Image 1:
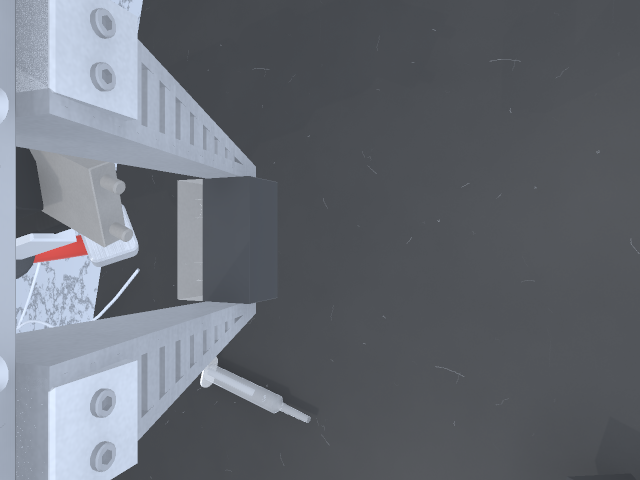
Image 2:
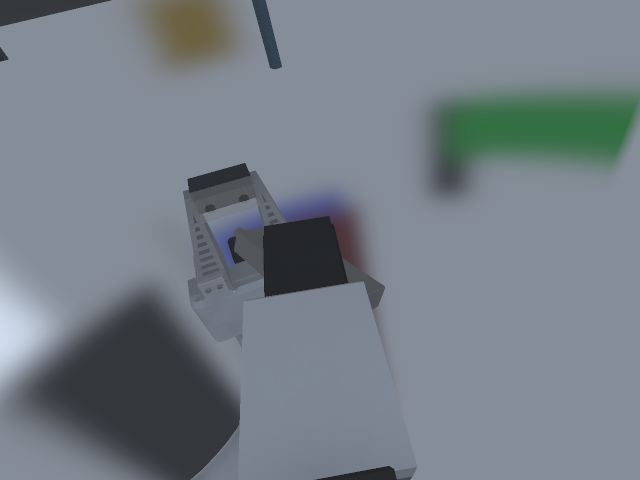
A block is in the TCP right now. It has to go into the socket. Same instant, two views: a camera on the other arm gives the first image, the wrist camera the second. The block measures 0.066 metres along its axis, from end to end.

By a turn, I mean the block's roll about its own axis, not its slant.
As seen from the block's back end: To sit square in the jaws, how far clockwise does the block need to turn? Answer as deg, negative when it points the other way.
-29.7
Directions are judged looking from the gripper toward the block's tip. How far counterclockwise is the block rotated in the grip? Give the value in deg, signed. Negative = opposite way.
-29.7
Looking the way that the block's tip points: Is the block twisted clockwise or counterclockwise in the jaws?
Clockwise
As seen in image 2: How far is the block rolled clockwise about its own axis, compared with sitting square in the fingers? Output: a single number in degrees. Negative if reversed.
29.7
